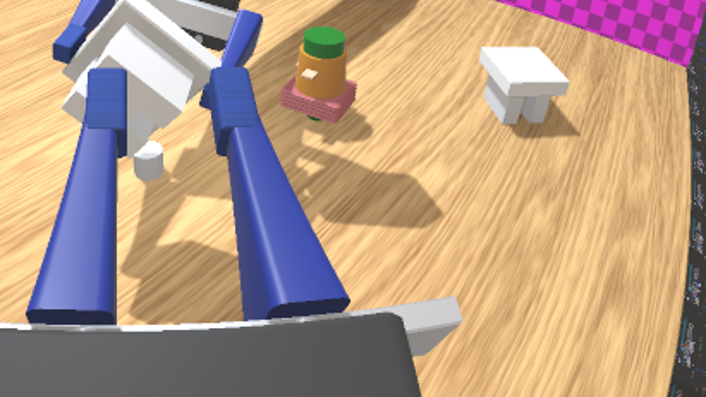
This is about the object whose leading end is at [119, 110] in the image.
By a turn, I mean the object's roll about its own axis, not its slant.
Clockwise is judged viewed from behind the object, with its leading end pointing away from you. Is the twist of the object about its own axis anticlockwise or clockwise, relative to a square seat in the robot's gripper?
Anticlockwise
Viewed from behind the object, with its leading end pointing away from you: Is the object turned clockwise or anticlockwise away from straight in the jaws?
Anticlockwise
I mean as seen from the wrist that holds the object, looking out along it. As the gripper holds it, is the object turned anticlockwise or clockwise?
Anticlockwise
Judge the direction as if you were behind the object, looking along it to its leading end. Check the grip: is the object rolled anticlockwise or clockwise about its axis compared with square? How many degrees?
Anticlockwise, 28 degrees
